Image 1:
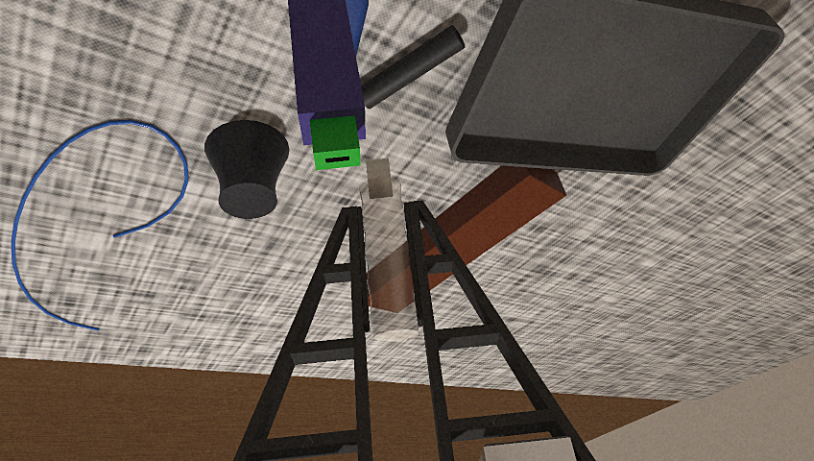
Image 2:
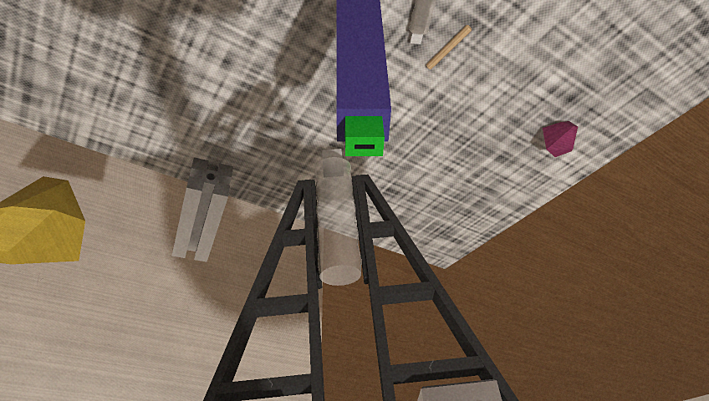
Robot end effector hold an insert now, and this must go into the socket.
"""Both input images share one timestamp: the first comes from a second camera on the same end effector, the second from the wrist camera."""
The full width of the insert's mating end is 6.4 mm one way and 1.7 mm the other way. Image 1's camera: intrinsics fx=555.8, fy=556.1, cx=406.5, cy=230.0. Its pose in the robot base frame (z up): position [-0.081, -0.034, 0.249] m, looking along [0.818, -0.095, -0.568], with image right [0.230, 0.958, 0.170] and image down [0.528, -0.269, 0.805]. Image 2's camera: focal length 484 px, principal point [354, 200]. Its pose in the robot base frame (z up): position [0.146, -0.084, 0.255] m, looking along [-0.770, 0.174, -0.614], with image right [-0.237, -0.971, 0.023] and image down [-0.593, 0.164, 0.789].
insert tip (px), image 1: [377, 160]
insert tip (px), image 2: [331, 151]
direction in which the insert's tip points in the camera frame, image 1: [-0.12, -0.88, 0.46]
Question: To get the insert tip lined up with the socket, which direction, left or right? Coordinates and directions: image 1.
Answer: left
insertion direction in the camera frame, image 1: [-0.17, -0.87, 0.47]
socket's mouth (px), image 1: [337, 159]
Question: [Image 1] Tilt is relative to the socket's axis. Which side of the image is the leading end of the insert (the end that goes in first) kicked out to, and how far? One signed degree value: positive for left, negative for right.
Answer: -3°
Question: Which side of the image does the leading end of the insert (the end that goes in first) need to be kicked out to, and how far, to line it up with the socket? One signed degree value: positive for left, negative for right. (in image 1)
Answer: 3°
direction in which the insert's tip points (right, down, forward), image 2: [-0.08, -0.70, 0.71]
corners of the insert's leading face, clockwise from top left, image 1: [365, 160], [388, 157], [388, 161], [366, 163]
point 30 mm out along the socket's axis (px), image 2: [368, 212]
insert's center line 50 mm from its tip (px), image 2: [340, 273]
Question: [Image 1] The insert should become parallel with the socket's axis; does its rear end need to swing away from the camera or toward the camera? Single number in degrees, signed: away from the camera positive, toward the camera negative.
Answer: -1
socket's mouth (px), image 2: [364, 146]
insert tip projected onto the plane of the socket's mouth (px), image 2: [332, 147]
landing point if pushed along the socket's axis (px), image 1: [376, 154]
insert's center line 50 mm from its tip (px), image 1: [396, 333]
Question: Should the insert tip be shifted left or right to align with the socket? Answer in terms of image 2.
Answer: right
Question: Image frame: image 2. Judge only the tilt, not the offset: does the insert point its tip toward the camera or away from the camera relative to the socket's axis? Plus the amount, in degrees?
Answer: away, 1°
